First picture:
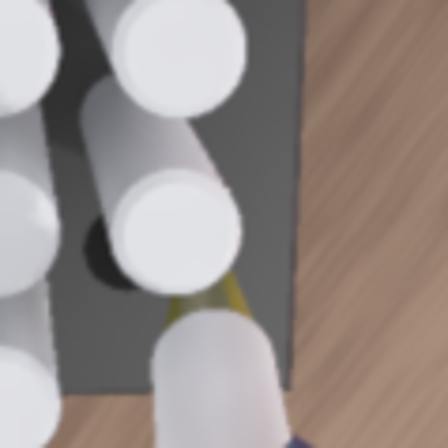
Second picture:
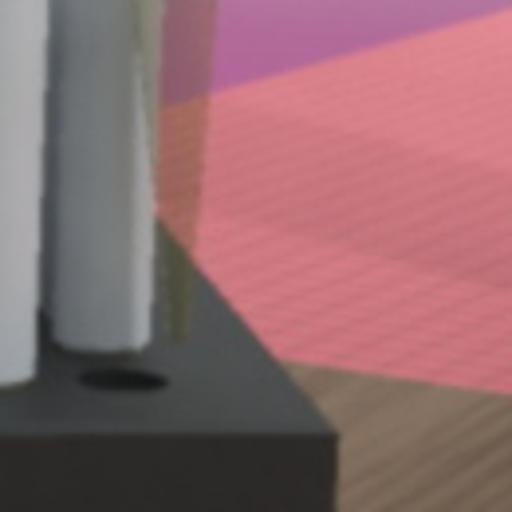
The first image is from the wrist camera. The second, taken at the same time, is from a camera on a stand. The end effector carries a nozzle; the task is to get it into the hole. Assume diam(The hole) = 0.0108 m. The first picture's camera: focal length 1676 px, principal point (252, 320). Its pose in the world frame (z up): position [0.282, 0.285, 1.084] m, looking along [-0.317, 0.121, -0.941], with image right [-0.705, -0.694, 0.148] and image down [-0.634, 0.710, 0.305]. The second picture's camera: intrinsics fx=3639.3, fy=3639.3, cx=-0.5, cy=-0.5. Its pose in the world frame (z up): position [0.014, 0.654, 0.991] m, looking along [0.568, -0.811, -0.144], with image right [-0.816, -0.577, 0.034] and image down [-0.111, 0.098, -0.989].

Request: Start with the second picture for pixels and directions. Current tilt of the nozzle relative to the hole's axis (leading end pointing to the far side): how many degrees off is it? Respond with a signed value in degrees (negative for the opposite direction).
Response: +6.7

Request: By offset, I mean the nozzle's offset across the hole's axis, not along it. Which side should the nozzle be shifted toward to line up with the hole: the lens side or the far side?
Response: the lens side

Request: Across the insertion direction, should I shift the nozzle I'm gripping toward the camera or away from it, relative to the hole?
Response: I should shift it toward the camera.

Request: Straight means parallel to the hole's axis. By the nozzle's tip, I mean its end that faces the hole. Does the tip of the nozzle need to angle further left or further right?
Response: Further left
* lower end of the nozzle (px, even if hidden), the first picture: (193, 203)
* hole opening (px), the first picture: (127, 248)
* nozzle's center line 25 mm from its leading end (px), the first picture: (203, 284)
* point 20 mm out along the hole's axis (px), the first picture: (142, 296)
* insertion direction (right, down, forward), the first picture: [-0.15, -0.31, 0.94]
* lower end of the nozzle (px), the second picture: (178, 341)
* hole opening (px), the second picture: (122, 380)
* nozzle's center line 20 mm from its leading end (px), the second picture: (176, 176)
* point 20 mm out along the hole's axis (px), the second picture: (129, 208)
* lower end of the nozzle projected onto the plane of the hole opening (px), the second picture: (177, 367)
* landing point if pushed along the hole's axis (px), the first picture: (190, 197)
